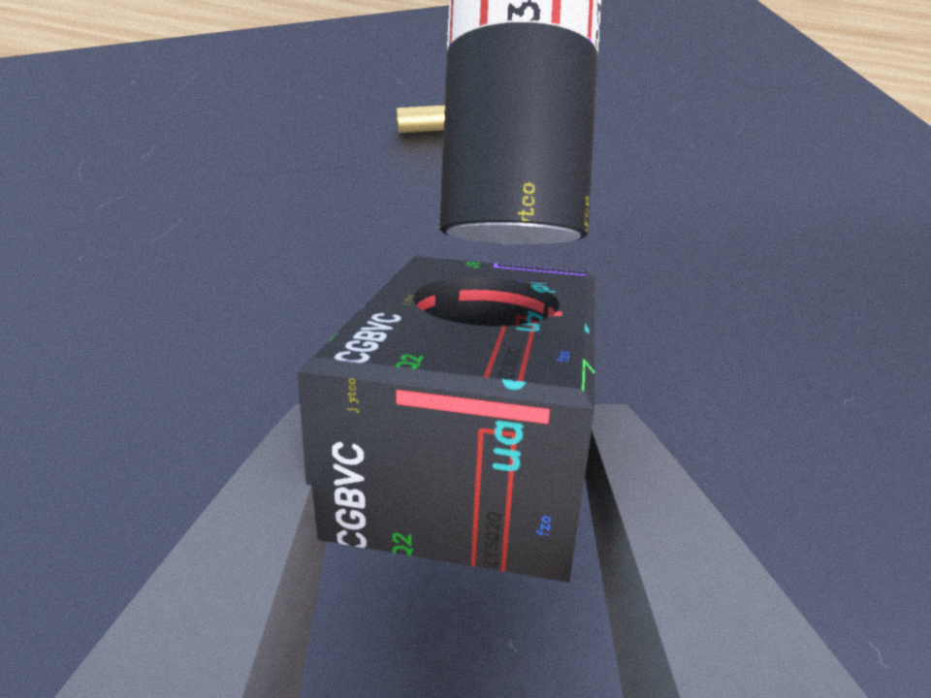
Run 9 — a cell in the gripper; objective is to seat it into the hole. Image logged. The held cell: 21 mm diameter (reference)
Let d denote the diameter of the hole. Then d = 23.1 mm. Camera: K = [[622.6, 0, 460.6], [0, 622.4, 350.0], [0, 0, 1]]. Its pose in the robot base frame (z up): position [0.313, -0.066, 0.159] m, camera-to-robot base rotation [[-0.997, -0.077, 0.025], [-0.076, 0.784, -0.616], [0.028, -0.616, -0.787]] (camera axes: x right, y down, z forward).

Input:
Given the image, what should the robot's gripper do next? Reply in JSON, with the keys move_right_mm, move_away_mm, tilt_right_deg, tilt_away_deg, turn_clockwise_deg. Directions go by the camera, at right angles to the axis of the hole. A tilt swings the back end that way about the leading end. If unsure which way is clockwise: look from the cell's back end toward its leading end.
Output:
{"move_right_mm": -3.4, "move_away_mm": 5.6, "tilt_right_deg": 1, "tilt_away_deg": -21, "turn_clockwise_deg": 0}
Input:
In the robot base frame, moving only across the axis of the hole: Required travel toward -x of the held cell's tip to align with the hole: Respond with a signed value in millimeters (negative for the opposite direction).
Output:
-3.2
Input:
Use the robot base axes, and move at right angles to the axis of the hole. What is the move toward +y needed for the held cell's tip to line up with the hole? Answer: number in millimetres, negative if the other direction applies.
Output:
-5.0
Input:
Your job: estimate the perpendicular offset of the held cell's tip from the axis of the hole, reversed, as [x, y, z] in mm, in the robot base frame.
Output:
[3.2, -5.0, -2.7]
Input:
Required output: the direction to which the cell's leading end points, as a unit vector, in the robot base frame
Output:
[-0.03, 0.76, -0.65]
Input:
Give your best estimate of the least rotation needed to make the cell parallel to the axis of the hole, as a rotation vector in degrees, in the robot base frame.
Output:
[-21, -1, 0]
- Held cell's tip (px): (512,235)
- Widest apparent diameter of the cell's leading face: 148 px
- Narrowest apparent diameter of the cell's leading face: 21 px
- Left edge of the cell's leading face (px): (439,232)
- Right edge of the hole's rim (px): (559,303)
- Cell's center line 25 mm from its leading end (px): (521,56)
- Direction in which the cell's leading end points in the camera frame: [-0.04, 1.00, 0.05]
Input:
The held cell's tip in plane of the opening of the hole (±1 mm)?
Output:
No
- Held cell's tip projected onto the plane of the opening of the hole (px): (507,312)
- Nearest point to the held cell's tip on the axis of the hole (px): (490,225)
